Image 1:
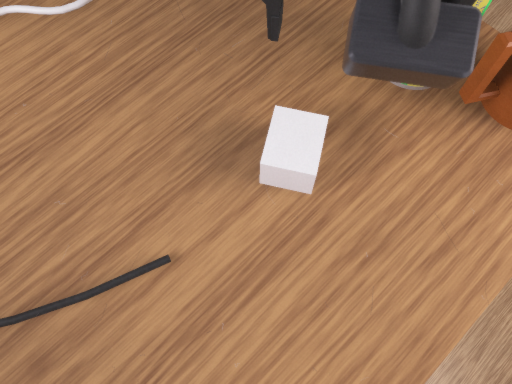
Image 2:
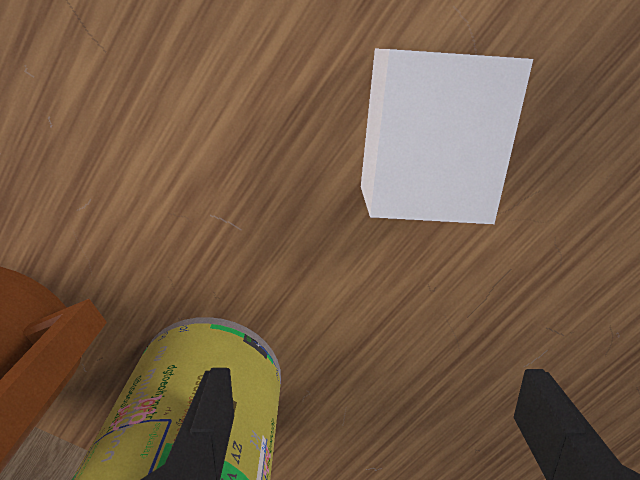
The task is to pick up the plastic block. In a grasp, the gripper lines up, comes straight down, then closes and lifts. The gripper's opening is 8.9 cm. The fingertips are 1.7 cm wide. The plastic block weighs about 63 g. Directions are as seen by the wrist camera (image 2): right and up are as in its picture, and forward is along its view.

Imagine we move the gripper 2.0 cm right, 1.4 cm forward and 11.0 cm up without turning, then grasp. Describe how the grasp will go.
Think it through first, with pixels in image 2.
Open fingertips: [299, 56] and [558, 59]
Their height above the table: 0.5 cm
Way in: clear.
The fingers overlap it by 2.9 cm from their tips.
Width at the pads: 4.0 cm
Once gripped, the pads press on it head-on.
Weight: about 63 g
Center of mass: [432, 133], 2.3 cm horizontally from the middle of where it's gripped
The pads can hold that.
Answer: It's held firmly, and lifts cleanly.

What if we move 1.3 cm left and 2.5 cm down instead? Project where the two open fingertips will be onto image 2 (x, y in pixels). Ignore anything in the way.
[191, 472] and [476, 473]

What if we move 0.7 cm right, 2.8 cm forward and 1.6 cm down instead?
[266, 409] and [504, 410]

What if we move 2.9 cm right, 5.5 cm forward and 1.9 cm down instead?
[324, 392] and [528, 392]

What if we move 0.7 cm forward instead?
[237, 384] and [508, 385]

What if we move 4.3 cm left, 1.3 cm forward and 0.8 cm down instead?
[113, 402] and [374, 402]

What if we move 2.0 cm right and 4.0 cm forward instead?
[303, 358] and [524, 359]
